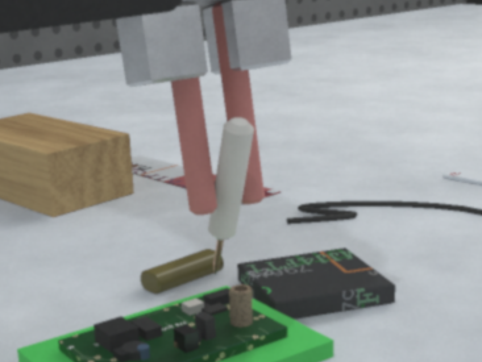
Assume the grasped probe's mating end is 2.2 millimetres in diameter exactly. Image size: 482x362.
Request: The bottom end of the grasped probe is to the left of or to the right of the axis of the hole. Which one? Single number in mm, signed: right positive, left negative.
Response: -8
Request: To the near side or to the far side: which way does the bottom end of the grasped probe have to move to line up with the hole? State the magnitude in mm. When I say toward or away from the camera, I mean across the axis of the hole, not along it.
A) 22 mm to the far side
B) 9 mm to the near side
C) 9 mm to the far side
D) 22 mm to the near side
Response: B
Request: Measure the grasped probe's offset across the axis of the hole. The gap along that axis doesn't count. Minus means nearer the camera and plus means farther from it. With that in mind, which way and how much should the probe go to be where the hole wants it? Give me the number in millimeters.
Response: -9 mm
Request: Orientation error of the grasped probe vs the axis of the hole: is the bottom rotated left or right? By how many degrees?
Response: 9° left
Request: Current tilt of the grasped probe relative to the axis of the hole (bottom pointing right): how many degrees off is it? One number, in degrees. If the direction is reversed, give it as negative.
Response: -9
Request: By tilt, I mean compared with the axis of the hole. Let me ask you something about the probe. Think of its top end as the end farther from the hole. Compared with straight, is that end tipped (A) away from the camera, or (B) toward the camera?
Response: B
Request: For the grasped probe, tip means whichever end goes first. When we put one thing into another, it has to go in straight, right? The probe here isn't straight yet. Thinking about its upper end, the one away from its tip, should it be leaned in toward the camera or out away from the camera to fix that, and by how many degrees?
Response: Out away from the camera, 15 degrees.
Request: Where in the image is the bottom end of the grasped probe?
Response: (214, 274)
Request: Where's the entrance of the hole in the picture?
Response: (240, 288)
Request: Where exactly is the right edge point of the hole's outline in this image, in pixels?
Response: (247, 288)
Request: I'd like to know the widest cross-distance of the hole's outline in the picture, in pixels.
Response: 14
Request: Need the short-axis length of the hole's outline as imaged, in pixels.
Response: 6
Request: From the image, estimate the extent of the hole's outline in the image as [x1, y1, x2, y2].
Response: [233, 285, 247, 291]
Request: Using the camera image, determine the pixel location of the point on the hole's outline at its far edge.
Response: (240, 285)
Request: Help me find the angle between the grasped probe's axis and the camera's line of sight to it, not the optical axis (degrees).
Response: 53
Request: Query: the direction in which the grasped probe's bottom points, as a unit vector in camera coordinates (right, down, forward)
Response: [-0.10, 0.78, 0.62]
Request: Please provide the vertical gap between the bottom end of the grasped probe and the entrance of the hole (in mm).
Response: 2
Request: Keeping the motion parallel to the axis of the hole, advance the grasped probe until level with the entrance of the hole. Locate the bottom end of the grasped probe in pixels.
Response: (215, 279)
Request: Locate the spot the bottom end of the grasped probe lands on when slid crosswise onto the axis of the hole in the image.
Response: (240, 283)
